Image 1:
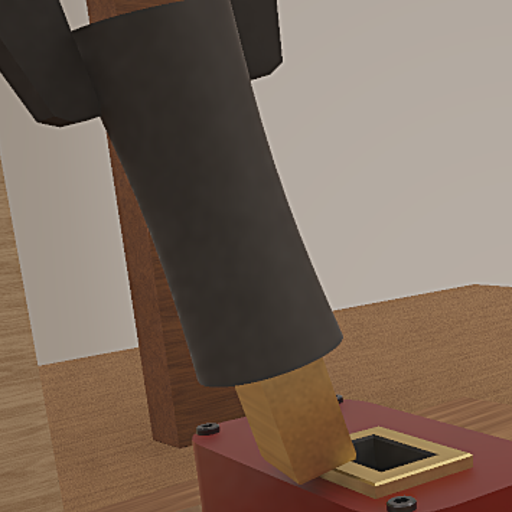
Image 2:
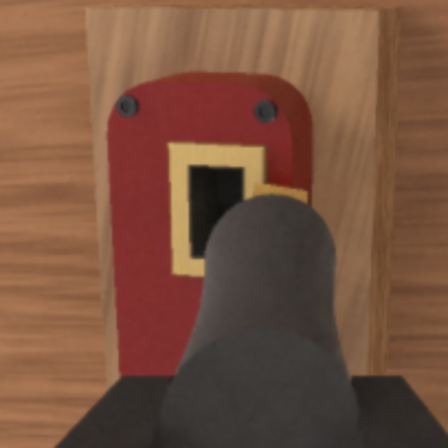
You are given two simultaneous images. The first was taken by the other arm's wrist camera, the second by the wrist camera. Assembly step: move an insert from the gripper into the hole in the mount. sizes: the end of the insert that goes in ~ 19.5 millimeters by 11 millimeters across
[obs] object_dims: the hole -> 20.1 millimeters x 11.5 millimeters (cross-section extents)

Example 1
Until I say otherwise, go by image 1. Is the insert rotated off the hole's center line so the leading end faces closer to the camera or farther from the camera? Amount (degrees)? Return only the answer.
3.9° farther
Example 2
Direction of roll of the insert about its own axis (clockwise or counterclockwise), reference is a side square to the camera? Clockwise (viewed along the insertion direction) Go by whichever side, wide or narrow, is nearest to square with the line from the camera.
Counterclockwise
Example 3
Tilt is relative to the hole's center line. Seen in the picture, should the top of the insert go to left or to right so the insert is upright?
right
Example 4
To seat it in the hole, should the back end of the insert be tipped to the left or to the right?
right
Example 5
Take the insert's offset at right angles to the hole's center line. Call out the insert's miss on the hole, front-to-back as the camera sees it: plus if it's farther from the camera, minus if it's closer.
-4.7 mm
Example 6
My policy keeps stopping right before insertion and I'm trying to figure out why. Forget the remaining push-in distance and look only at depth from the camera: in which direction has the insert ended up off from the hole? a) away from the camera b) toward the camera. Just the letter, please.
b
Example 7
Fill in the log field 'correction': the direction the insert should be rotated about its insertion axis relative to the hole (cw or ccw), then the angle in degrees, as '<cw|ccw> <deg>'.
ccw 10.1
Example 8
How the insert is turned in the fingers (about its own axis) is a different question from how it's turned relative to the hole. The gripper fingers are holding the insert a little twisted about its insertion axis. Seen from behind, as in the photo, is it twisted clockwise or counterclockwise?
Clockwise
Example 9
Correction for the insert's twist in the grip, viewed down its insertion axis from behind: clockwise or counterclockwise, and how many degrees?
Counterclockwise 10.1°
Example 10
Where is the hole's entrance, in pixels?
(377, 451)
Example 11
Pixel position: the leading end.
(309, 459)
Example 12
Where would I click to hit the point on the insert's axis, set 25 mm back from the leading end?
(261, 329)
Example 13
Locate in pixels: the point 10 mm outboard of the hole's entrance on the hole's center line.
(372, 399)
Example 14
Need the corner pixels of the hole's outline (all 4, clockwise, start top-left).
(321, 449), (372, 435), (434, 454), (382, 470)
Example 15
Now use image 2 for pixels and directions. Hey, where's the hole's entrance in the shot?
(216, 213)
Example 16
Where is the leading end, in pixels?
(272, 229)
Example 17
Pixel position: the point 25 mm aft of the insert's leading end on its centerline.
(269, 274)
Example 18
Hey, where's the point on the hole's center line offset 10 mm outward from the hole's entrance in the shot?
(201, 226)
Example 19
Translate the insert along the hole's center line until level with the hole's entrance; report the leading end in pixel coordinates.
(274, 227)
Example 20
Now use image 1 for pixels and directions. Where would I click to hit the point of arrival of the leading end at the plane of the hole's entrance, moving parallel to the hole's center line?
(309, 467)
